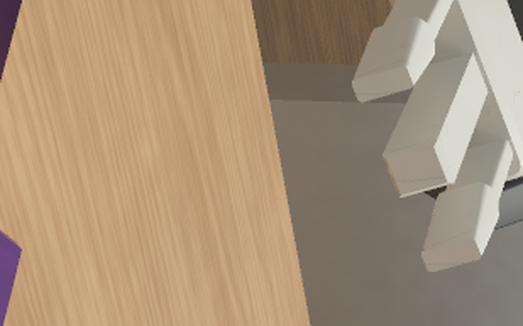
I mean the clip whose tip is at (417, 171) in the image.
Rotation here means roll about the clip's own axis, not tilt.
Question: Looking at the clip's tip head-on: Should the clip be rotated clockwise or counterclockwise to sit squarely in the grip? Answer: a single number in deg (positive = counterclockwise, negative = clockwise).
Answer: -17

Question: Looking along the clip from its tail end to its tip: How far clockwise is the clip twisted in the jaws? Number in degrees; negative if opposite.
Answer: 17

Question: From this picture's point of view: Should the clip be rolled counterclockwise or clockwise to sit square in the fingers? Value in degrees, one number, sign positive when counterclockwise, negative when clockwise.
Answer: -17
